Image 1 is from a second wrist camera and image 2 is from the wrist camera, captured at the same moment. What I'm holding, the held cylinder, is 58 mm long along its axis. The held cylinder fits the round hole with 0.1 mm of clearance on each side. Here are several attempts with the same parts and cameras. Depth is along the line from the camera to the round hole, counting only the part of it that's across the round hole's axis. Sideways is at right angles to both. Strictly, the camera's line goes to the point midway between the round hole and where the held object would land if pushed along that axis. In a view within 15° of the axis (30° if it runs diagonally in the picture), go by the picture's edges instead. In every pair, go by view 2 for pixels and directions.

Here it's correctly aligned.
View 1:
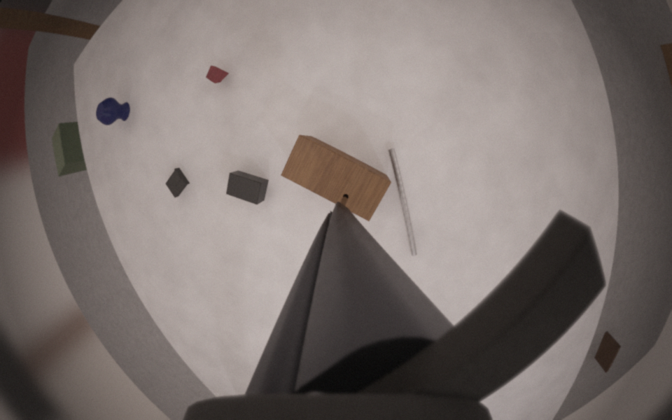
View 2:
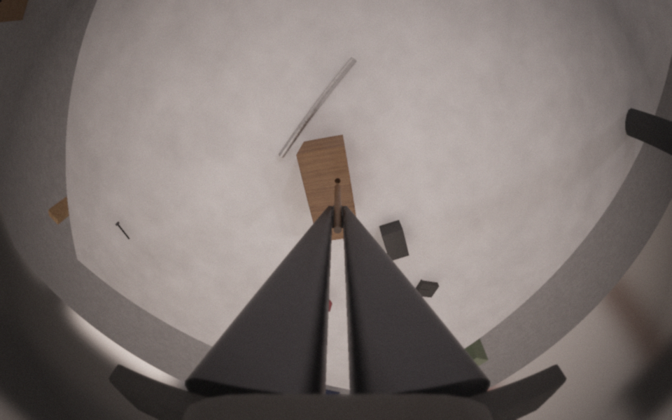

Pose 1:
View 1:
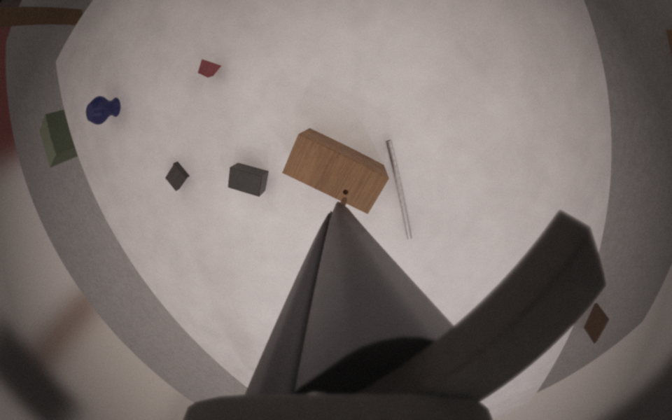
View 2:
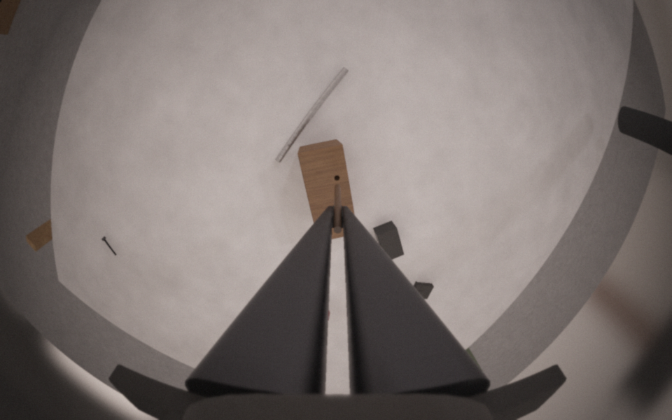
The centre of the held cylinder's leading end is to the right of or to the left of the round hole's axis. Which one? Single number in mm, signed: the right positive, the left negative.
-2.1

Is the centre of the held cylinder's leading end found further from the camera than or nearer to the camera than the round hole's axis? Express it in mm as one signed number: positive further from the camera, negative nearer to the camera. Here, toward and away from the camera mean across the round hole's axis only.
0.2

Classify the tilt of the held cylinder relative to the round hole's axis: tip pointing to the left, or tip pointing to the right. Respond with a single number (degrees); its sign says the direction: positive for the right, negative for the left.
8

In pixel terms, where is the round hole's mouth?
(336, 178)

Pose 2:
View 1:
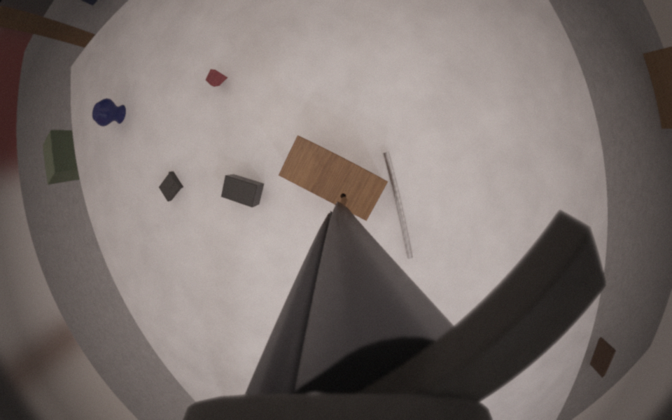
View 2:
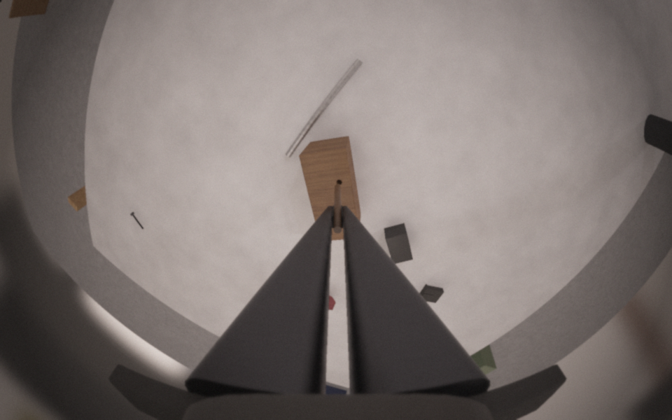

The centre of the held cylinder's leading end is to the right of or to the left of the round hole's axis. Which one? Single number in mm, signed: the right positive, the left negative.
-0.4

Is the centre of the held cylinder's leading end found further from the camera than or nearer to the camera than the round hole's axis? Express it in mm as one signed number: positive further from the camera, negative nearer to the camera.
-1.8

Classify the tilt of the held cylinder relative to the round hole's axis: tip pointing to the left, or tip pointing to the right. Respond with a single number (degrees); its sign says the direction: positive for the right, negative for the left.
-5

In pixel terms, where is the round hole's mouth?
(339, 182)

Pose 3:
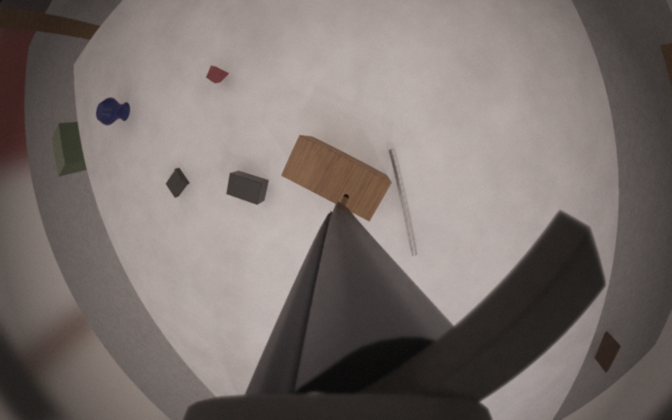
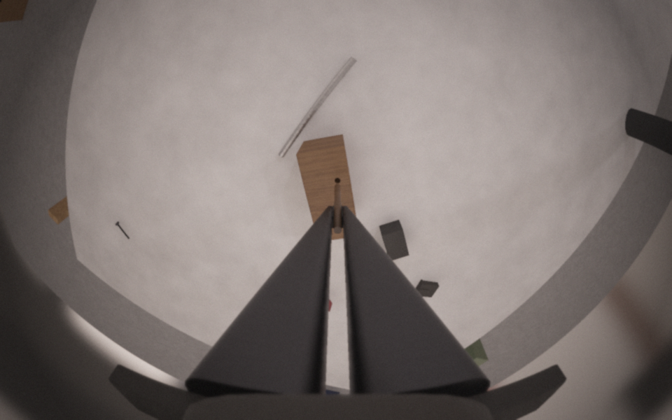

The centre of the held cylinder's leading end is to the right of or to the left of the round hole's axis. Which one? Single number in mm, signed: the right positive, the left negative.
0.0

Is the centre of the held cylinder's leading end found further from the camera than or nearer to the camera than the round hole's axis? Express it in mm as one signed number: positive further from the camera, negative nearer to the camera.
0.0

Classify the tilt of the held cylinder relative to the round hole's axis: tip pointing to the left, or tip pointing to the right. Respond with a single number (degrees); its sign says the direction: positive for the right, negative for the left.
0

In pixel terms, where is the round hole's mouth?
(337, 180)
